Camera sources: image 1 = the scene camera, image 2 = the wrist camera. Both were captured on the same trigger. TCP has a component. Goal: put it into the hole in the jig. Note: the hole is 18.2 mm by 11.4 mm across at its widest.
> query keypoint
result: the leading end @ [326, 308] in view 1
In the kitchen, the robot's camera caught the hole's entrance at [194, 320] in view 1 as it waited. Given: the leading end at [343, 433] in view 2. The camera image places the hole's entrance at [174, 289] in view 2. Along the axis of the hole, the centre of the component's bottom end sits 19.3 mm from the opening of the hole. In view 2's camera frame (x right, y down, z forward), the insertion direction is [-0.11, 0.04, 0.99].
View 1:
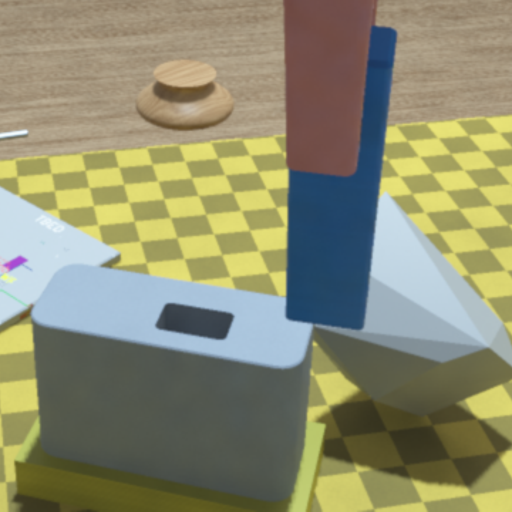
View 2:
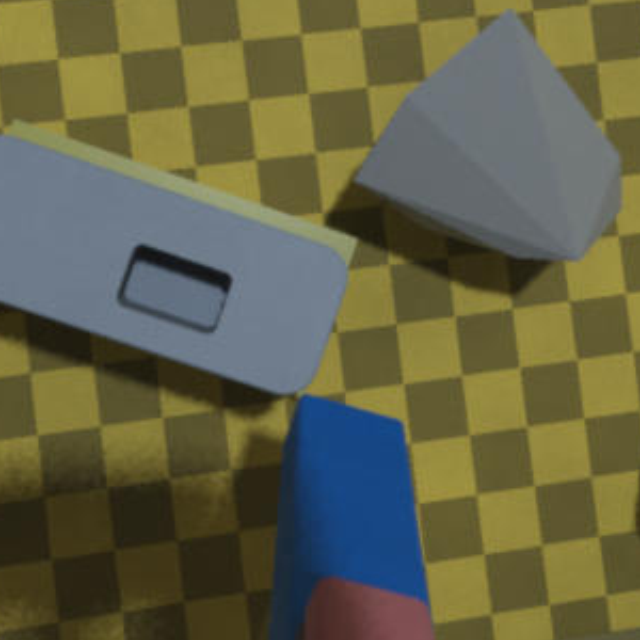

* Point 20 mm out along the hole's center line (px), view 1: [195, 254]
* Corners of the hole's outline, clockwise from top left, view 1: [166, 301], [235, 313], [225, 341], [153, 328]
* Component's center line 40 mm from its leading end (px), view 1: [334, 191]
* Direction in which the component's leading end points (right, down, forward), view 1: [0.06, 0.67, 0.74]
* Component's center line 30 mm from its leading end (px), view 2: [346, 540]
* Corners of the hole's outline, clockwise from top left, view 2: [136, 241], [234, 275], [213, 337], [113, 303]
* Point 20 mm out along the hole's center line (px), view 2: [168, 296]
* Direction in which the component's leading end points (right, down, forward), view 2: [-0.02, -0.26, 0.97]
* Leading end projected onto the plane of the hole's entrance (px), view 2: [332, 413]
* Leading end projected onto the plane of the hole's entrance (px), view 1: [320, 374]
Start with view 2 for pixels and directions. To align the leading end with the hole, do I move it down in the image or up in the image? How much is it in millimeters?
Up, 22 mm
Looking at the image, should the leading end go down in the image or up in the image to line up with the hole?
Up
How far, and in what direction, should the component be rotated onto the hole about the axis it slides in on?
3 degrees clockwise
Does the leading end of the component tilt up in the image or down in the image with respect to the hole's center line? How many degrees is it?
Up, 17 deg
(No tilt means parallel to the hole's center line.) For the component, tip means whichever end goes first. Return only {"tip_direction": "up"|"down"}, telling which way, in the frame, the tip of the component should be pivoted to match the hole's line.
{"tip_direction": "down"}
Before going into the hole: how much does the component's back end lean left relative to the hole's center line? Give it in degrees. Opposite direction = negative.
5
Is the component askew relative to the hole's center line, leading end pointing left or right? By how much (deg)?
Right, 5 deg
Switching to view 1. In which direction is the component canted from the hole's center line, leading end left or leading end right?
Right
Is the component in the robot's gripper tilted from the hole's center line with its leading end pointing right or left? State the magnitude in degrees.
Right, 2 deg
